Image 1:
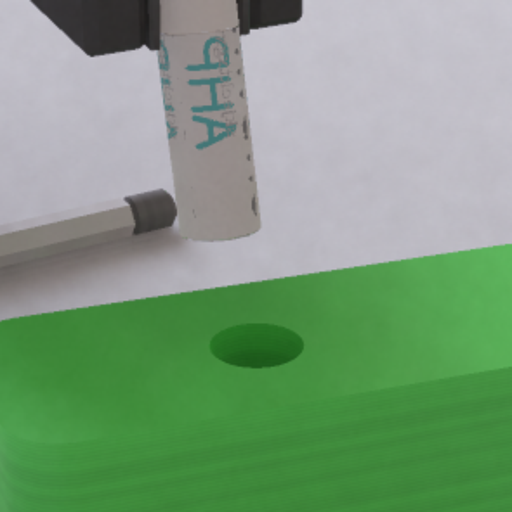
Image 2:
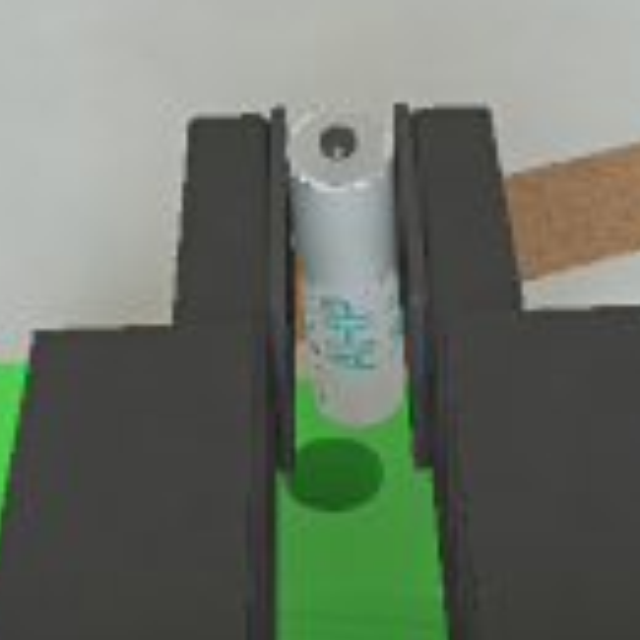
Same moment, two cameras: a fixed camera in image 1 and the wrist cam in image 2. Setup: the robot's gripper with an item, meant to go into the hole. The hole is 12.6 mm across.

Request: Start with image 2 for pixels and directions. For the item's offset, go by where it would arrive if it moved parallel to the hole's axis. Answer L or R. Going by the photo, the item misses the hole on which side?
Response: R

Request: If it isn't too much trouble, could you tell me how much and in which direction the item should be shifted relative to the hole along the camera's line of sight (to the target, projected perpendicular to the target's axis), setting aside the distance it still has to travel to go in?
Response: 2.4 mm away from the camera

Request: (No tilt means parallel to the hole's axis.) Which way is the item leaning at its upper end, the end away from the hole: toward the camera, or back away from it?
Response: Toward the camera

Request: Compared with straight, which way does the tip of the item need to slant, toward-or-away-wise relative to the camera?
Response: Toward the camera

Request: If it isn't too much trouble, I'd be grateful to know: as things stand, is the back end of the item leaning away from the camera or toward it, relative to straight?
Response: Toward
